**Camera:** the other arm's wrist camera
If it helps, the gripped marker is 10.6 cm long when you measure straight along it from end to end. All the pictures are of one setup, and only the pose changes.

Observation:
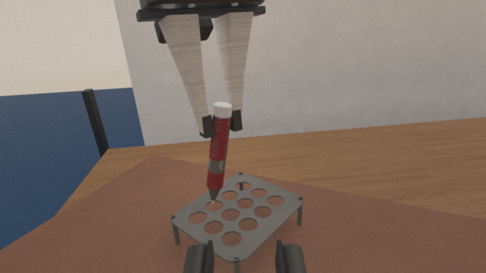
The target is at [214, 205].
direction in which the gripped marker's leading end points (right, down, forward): [-0.13, 0.91, 0.40]

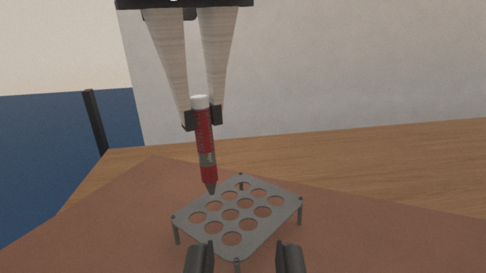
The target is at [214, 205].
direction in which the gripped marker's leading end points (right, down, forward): [0.07, 0.93, 0.37]

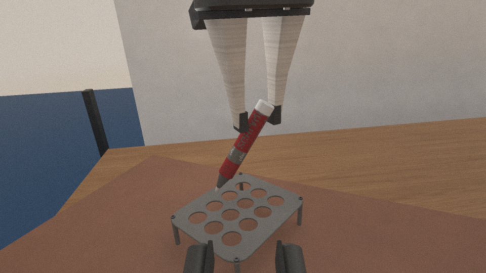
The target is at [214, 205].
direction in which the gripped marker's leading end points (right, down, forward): [-0.49, 0.83, 0.27]

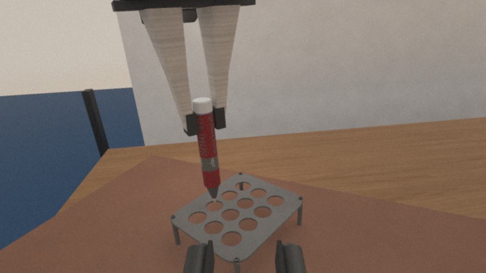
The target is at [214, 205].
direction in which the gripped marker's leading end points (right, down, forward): [0.06, 0.90, 0.42]

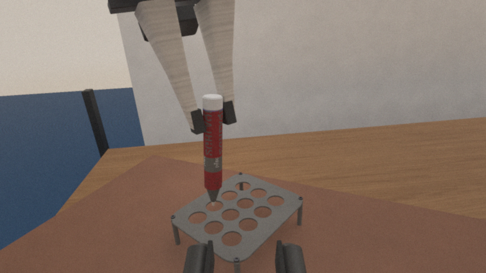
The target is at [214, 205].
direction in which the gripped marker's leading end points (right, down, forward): [-0.04, 0.92, 0.38]
